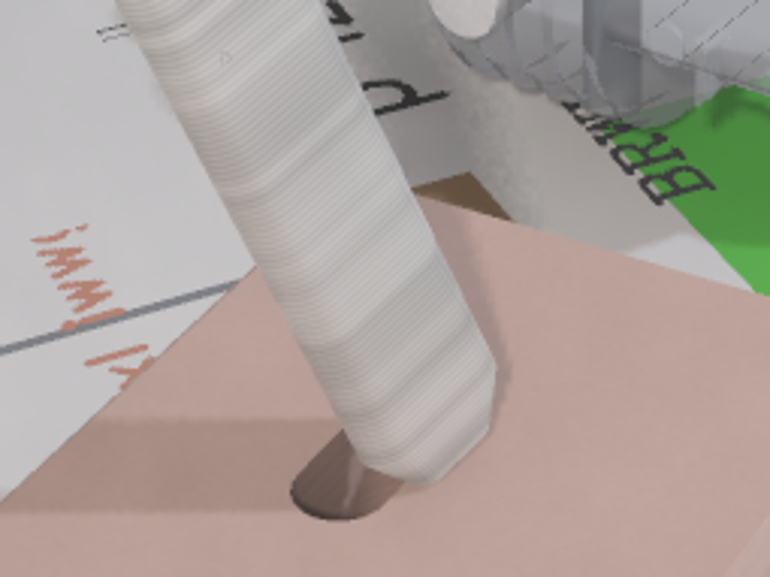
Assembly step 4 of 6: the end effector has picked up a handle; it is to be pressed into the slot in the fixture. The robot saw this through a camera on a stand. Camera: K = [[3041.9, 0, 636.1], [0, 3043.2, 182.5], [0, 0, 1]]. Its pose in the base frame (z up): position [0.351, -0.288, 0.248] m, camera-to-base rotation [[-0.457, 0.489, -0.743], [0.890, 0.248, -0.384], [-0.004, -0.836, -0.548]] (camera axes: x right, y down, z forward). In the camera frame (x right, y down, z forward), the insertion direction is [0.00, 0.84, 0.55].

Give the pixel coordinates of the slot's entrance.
[368, 460]
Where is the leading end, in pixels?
[448, 450]
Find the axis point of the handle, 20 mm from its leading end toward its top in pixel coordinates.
[339, 237]
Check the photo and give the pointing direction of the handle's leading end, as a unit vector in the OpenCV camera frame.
[0.33, 0.76, 0.56]
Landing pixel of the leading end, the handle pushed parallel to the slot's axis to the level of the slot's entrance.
[449, 464]
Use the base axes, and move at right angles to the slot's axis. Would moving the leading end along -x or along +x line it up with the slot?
+x
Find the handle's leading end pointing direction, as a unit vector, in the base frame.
[-0.19, 0.27, -0.94]
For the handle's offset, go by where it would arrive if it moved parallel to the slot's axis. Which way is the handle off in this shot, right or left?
It's off to the right.
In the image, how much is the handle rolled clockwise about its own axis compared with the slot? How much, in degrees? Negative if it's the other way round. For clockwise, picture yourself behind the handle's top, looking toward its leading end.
16
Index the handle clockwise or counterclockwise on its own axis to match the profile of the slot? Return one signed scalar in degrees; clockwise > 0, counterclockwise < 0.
-16
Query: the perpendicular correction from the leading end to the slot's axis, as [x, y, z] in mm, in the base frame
[2.2, -5.3, 0.0]
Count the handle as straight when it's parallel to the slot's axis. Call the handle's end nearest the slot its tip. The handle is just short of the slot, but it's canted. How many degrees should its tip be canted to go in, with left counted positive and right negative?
+19°
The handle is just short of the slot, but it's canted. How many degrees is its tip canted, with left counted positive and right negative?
-19°
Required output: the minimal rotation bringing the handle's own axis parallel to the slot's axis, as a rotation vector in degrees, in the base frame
[-16, -11, 0]
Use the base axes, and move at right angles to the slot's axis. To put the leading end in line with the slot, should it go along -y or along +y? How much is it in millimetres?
5.3 mm -y
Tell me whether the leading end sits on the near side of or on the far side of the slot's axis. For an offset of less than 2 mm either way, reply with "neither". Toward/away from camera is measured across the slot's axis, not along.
neither
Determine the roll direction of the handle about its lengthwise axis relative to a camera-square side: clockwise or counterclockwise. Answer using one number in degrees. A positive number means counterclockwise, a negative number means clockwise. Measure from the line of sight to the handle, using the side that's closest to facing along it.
27
